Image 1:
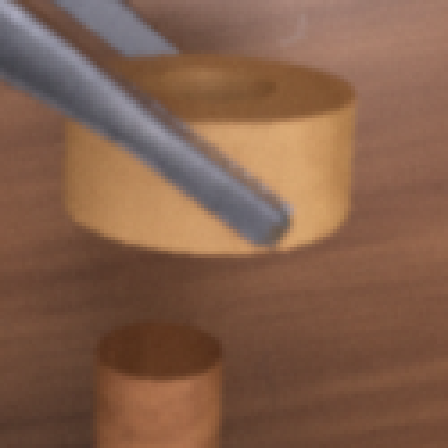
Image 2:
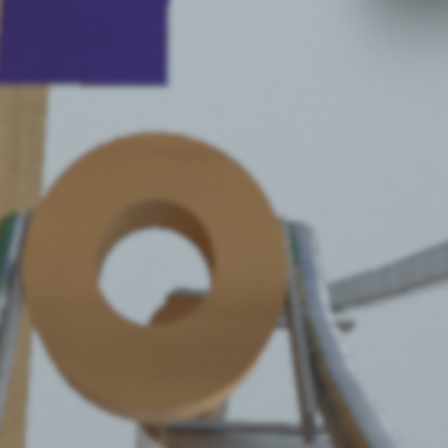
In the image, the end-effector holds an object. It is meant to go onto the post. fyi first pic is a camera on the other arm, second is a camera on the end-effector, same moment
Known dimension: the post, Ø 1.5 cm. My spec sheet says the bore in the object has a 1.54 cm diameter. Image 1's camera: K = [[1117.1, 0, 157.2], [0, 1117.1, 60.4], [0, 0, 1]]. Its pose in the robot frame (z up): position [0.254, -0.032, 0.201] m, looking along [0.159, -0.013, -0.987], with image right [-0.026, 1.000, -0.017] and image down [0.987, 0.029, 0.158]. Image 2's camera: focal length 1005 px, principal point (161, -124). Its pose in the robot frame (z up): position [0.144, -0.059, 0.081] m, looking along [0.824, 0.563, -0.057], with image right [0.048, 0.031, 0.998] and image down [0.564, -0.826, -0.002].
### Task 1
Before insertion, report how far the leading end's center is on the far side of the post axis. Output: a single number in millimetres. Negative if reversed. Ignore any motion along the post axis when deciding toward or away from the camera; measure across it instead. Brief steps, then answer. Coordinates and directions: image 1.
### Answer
Leading end at (205, 200), post at (159, 349)
Gap along the axis ≈ 16.6 mm
Pushed straight on, it lands at (200, 328)
Its miss has a component of 22.3 px away from the camera
Scale that way ≈ 3.83 px/mm
Offset = 22.3 / 3.83 = 5.8 mm
Answer: 5.8

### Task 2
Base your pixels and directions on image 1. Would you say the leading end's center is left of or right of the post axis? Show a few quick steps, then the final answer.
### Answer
Leading end at (205, 200), post at (159, 349)
Gap along the axis ≈ 16.6 mm
Pushed straight on, it lands at (200, 328)
Its miss has a component of 40.5 px right
Scale that way ≈ 8.33 px/mm
Offset = 40.5 / 8.33 = 4.9 mm
Answer: right
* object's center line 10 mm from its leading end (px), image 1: (207, 120)
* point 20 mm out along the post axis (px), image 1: (163, 188)
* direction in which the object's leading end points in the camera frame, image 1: [-0.03, 0.98, 0.22]
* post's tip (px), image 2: (191, 347)
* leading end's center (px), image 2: (154, 286)
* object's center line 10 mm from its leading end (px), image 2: (155, 268)
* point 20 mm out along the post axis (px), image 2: (196, 320)
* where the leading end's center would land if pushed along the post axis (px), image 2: (154, 310)

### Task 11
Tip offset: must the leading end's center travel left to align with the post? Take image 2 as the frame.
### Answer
no

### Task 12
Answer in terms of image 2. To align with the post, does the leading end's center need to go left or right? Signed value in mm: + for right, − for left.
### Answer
5.6
